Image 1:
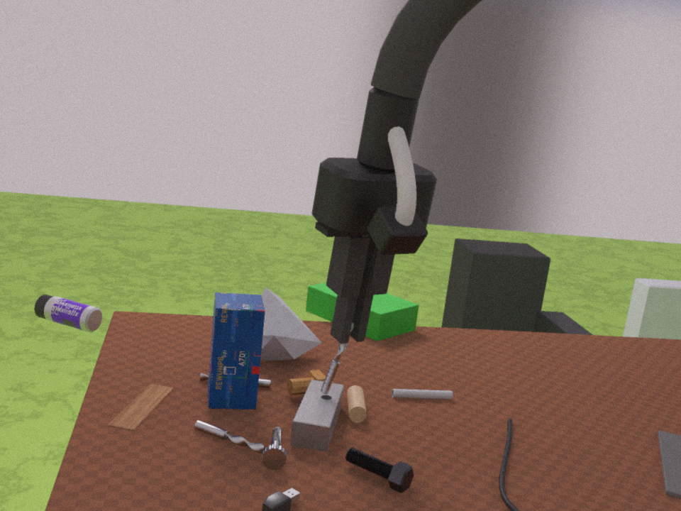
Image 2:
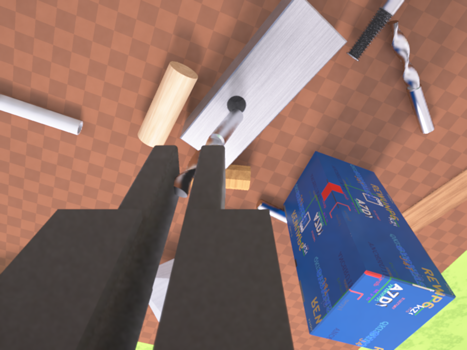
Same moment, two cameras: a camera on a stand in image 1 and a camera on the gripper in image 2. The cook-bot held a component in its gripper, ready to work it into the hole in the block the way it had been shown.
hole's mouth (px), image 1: (326, 397)
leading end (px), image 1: (324, 392)
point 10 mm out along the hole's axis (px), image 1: (327, 386)
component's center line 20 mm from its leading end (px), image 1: (332, 371)
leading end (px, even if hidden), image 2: (236, 115)
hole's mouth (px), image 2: (236, 105)
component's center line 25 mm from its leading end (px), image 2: (219, 137)
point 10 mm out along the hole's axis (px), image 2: (236, 113)
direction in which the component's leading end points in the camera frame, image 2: [0.30, -0.51, 0.80]
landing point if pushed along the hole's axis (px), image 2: (236, 113)
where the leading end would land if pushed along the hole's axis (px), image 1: (323, 395)

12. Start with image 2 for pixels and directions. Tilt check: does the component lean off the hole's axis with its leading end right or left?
right

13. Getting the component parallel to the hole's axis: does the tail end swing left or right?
right

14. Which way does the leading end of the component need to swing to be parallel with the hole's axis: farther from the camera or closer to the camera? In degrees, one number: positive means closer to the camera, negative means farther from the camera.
+1

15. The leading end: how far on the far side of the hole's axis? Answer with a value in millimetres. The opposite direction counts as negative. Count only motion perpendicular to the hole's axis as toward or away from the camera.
+4.4

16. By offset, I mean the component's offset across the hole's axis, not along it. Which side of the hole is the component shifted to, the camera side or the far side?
The far side, 4.4 mm.

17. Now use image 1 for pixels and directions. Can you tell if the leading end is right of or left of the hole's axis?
left

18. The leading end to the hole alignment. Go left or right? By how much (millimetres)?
2.4 mm right
